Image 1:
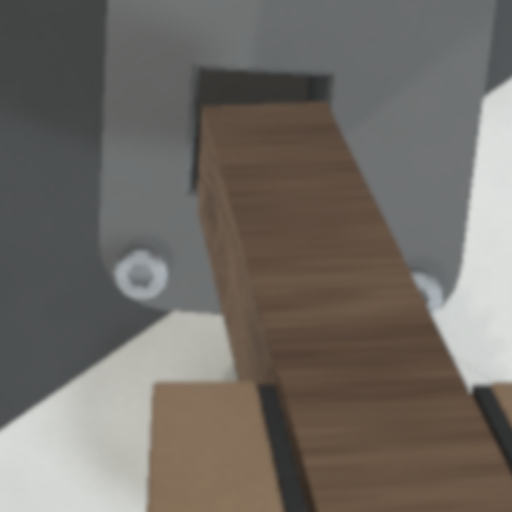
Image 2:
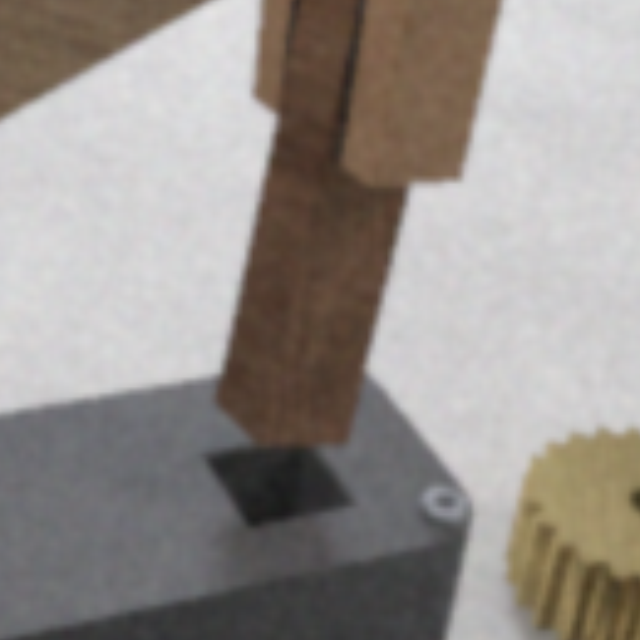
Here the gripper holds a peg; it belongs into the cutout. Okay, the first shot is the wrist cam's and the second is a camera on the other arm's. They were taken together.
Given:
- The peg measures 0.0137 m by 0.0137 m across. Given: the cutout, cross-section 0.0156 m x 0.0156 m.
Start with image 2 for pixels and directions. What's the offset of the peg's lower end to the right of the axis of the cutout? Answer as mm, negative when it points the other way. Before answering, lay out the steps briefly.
Tip at (279, 423), cutout at (278, 478)
Gap along the axis ≈ 9.7 mm
Pushed straight in, it lands at (273, 479)
Its miss has a component of 5.1 px to the left
Scale that way ≈ 7.24 px/mm
Offset = 5.1 / 7.24 = 0.7 mm
=> -0.7
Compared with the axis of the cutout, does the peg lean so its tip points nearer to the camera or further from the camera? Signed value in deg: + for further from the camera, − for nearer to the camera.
-15
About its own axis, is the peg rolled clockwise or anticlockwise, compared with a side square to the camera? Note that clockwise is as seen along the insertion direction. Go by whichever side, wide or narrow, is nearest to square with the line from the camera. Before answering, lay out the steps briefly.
Across its tip, its midline runs from (235, 423) to (323, 423)
Square to the camera, that would run from (230, 412) to (329, 435)
So it's rolled about 33° anticlockwise
=> anticlockwise
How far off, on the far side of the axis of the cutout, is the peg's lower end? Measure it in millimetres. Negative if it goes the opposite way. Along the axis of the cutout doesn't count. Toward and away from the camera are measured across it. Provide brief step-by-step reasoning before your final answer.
Image 2: tip at (279, 423), cutout at (278, 478)
Image 1: tip at (260, 157), cutout at (257, 135)
Let g be the gap along the axis, d the offset away from image 2's camera, and s the offset to the right in image 2
s ≈ -0.7 mm
In image 2 it looks 7.4 mm out along the axis: 0.78 g + 0.62 d = 7.4
In image 1 it looks 0.2 mm across the axis (right is positive): 0.81 d - 0.59 s = 0.2
Solving: g = 9.7 mm, d = -0.3 mm
=> -0.3
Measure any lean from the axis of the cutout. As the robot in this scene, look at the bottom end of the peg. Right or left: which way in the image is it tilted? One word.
left
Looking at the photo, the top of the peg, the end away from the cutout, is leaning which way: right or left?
right
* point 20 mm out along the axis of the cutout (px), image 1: (262, 200)
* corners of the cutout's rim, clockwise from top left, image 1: (196, 68), (329, 77), (318, 200), (189, 190)
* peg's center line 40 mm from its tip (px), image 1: (360, 439)
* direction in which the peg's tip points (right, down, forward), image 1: [-0.06, -0.45, 0.89]
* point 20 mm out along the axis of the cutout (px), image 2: (292, 360)
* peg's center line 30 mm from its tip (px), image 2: (328, 213)
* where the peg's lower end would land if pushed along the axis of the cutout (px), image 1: (258, 129)
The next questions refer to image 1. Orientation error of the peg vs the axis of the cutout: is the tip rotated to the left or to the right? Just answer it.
left
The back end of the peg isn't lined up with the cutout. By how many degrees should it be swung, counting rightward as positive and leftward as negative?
-9°
